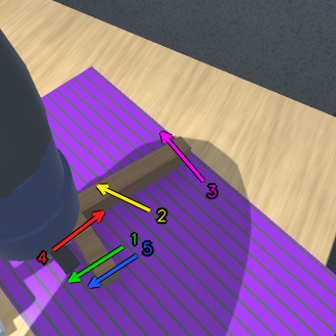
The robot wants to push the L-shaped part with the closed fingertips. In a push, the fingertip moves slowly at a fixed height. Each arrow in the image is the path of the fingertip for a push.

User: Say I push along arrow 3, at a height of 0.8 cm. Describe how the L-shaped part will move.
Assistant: It slides, and turns counterclockwise by about 25° (seen from above).
